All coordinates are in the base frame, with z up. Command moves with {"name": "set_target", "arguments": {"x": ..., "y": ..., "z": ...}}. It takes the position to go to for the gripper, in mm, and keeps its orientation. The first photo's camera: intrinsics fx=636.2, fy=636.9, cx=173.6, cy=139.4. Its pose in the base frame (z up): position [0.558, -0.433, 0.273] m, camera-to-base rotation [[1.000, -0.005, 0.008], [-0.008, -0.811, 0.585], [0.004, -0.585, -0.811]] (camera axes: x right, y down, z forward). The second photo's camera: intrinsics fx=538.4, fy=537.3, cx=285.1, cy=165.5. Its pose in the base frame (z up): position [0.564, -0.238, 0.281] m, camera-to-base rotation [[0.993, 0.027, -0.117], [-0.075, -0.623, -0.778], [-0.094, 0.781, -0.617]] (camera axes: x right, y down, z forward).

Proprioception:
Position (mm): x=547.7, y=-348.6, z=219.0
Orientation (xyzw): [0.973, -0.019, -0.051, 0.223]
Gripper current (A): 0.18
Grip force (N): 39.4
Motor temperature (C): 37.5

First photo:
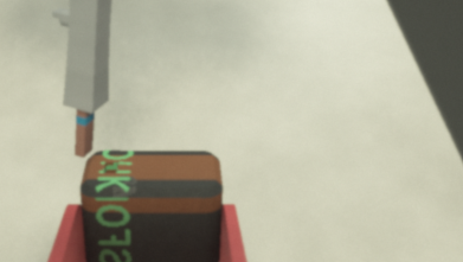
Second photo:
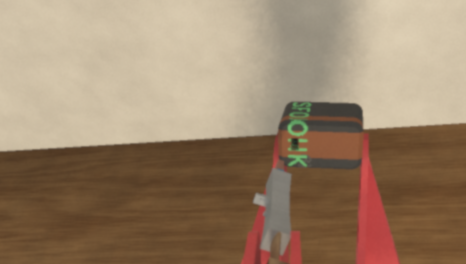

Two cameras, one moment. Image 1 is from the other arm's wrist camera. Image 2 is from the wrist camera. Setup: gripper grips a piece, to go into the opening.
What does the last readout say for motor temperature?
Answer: 37.5 C
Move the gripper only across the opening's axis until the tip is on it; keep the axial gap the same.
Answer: {"name": "set_target", "arguments": {"x": 552.0, "y": -344.5, "z": 217.0}}
